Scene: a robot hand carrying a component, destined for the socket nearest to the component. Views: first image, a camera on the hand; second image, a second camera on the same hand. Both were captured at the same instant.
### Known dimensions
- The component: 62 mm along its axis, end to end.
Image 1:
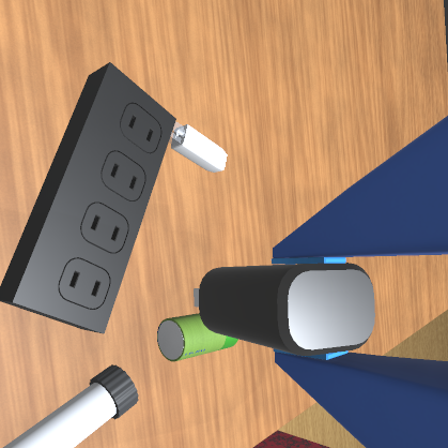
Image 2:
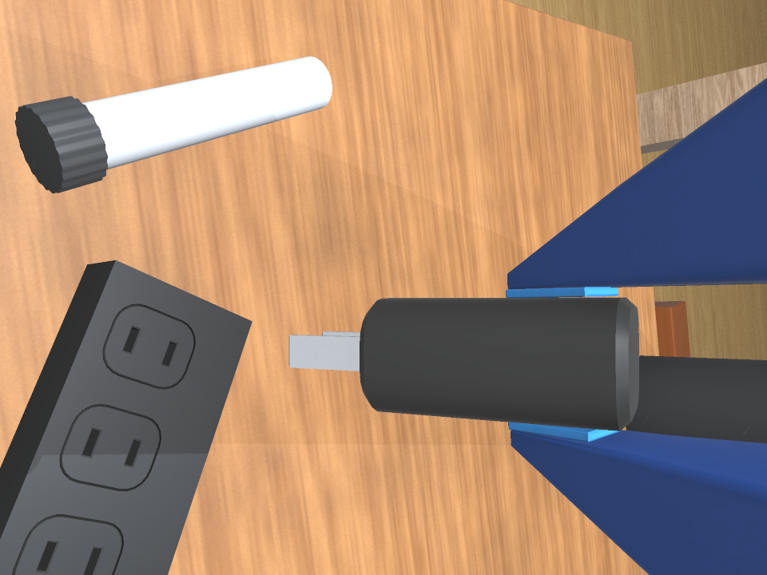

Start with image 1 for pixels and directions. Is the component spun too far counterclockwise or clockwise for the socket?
Counterclockwise

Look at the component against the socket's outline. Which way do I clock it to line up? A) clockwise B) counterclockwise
A

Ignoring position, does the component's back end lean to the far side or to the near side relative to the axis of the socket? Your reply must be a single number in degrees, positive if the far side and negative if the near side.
-20

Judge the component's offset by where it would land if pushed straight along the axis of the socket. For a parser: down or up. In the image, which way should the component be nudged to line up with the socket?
up

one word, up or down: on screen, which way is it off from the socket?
down

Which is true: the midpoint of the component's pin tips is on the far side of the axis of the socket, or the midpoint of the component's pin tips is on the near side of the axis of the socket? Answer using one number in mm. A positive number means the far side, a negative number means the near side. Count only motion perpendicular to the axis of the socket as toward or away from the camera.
5

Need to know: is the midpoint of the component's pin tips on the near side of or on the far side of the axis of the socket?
Far side
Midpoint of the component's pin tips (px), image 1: (211, 296)
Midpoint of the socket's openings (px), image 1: (85, 283)
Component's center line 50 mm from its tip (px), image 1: (298, 305)
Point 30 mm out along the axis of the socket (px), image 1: (120, 285)
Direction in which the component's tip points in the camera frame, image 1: [-0.40, 0.04, 0.92]
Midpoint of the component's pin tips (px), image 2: (307, 348)
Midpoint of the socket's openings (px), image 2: (151, 347)
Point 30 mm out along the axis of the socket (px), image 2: (203, 350)
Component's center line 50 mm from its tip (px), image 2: (556, 357)
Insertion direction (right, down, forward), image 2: [-0.71, 0.03, 0.71]
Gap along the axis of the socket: 80 mm
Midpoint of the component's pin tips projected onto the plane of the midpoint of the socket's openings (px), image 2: (135, 339)
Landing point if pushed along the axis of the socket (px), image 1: (94, 288)
